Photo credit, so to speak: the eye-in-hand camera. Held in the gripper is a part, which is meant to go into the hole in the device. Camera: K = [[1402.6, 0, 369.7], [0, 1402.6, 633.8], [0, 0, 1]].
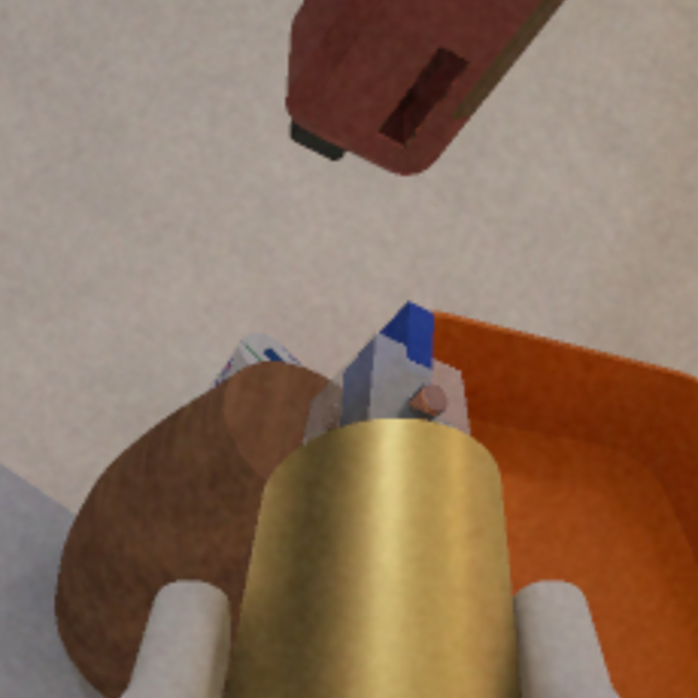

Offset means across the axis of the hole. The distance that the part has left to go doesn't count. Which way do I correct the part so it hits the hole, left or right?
right

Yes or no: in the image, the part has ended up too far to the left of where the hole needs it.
Yes

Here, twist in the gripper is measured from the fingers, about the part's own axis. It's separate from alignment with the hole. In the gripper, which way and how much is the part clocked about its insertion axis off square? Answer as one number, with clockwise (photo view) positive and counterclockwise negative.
31.8°

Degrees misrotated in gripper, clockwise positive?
+31.8°

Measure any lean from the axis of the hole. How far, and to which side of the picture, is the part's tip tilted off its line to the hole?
1.8° to the right

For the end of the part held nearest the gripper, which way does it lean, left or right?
left

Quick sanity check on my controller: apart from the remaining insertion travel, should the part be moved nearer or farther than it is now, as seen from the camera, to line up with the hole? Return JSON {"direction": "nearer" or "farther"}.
{"direction": "nearer"}

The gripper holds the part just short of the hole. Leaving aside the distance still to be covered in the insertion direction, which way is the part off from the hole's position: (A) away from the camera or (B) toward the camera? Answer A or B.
A

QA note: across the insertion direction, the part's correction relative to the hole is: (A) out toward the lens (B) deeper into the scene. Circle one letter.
A
